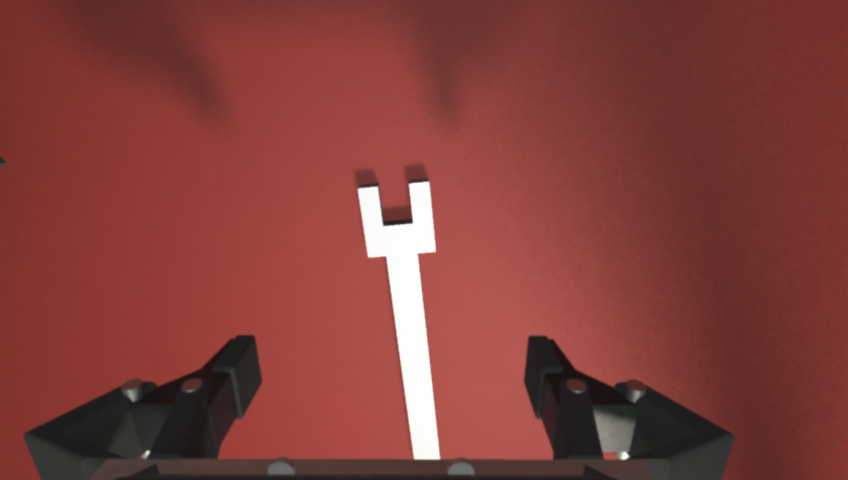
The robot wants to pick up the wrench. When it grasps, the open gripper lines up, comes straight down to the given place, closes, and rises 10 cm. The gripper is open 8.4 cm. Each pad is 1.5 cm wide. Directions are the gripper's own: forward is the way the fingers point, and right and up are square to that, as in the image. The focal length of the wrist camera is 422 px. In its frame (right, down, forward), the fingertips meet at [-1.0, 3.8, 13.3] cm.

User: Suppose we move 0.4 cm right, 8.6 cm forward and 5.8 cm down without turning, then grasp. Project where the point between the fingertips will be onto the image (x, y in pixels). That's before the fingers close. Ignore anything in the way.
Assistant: [414, 352]

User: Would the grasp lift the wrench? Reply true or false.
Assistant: true

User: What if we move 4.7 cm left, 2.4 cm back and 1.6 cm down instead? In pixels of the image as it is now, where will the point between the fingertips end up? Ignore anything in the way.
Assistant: [218, 461]

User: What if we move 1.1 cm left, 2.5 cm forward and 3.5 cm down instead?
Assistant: [370, 394]

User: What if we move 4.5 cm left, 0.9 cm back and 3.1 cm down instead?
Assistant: [251, 457]

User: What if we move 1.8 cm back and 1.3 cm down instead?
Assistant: [389, 435]

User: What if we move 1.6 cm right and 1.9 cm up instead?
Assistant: [445, 304]

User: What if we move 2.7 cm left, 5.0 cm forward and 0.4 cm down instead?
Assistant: [339, 294]
